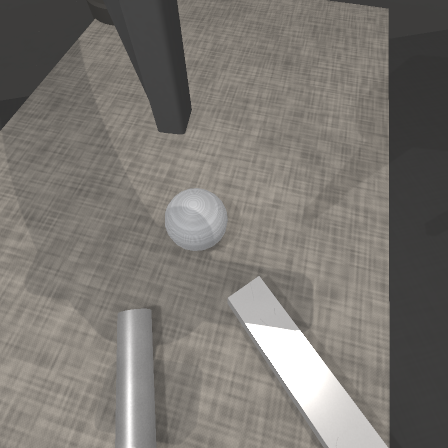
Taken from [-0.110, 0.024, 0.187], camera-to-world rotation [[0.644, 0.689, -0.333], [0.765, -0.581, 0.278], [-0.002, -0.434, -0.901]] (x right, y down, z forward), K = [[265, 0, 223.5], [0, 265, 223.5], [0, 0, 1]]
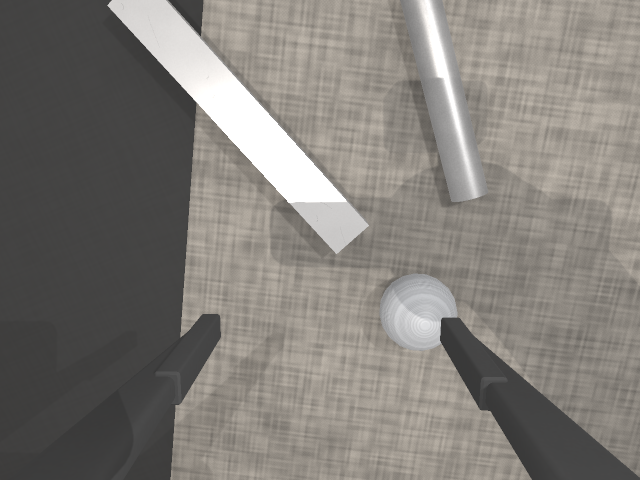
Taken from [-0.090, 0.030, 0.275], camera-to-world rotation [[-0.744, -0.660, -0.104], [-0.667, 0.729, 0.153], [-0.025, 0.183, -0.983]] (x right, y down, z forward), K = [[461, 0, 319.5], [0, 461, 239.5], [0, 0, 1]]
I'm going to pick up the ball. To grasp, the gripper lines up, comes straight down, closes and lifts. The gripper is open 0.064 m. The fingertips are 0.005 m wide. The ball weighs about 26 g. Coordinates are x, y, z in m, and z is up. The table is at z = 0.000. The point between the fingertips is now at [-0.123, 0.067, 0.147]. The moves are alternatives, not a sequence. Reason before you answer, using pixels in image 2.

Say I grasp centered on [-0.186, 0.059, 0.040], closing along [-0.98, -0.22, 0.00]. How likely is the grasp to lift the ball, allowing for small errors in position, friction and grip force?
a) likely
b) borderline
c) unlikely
Open fingertips: [376, 290] and [479, 347]
Their height above the table: 0.040 m
Way in: clear.
The fingers overlap it by 0.003 m from their tips.
They meet a corner or a slope.
That's too steep for friction to hold.
Answer: c

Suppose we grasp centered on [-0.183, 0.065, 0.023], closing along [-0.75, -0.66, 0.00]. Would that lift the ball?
Open fingertips: [354, 310] and [467, 312]
Their height above the table: 0.023 m
Way in: clear.
The fingers overlap it by 0.020 m from their tips.
Width at the pads: 0.042 m
Once gripped, the pads press on it about 10° from head-on.
Weight: about 26 g
Center of mass: [417, 311], 0.001 m horizontally from the middle of where it's gripped
The pads can hold that.
Answer: Yes

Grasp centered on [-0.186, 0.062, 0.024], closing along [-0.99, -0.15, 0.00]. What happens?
Open fingertips: [371, 282] and [464, 341]
Their height above the table: 0.024 m
Way in: clear.
The fingers overlap it by 0.020 m from their tips.
Width at the pads: 0.042 m
Once gripped, the pads press on it about 10° from head-on.
Weight: about 26 g
Center of mass: [417, 311], 0.000 m horizontally from the middle of where it's gripped
The pads can hold that.
Answer: It's held firmly, and lifts cleanly.
